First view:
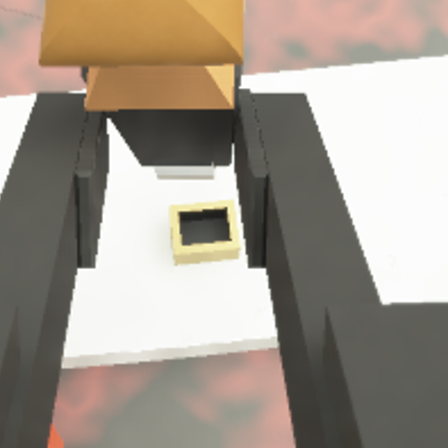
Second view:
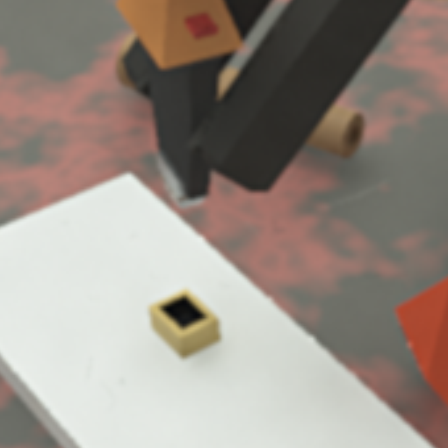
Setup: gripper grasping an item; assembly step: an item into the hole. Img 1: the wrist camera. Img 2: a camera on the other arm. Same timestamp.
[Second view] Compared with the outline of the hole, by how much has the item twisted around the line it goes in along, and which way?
Clockwise, 9°.
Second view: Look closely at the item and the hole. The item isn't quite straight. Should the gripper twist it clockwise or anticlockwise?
anticlockwise
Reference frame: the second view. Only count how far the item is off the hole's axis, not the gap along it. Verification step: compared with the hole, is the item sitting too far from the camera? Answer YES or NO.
NO
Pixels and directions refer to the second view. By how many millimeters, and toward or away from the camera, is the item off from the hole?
2.3 mm toward the camera.
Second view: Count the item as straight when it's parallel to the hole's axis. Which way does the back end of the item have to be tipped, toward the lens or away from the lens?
Away from the lens
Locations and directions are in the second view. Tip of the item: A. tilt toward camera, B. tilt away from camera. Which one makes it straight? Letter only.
A
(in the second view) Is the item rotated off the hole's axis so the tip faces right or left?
Left
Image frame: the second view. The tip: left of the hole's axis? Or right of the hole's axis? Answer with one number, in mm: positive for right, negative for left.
+2.8
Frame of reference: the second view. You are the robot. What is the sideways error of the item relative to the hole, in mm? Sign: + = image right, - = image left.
+2.8 mm
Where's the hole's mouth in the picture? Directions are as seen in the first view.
[204, 226]
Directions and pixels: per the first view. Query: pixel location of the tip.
[188, 167]
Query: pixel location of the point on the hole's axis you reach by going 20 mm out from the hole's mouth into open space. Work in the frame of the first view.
[207, 182]
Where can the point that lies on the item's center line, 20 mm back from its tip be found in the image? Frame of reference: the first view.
[174, 111]
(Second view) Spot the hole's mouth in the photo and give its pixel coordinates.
[183, 312]
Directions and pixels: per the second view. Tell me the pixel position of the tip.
[184, 196]
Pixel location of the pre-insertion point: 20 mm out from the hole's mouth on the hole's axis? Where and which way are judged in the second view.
[173, 232]
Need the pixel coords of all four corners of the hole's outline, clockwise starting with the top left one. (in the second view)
[157, 307], [184, 294], [209, 317], [181, 330]
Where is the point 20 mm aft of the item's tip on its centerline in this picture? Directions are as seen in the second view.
[181, 106]
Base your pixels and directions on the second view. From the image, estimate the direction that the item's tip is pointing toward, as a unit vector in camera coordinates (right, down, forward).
[-0.09, 0.59, 0.81]
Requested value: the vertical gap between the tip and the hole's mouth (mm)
29.8
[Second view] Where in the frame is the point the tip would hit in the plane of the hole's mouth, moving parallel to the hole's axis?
[198, 318]
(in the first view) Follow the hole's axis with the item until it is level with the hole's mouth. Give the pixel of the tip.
[186, 235]
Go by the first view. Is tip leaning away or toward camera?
away
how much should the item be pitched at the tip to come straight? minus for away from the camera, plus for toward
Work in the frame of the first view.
+2°
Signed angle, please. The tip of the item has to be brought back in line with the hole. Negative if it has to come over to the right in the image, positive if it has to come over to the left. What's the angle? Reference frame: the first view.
6°
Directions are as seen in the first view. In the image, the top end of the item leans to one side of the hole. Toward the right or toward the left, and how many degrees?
Toward the left, 6°
